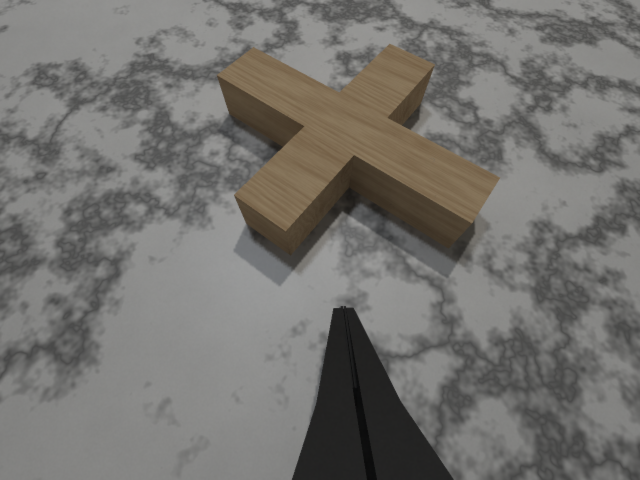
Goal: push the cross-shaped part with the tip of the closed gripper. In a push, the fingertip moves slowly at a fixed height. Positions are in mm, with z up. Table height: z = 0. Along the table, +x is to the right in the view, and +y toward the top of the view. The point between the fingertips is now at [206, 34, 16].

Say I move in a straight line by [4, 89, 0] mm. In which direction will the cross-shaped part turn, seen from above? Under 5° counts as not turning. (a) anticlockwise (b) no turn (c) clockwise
b
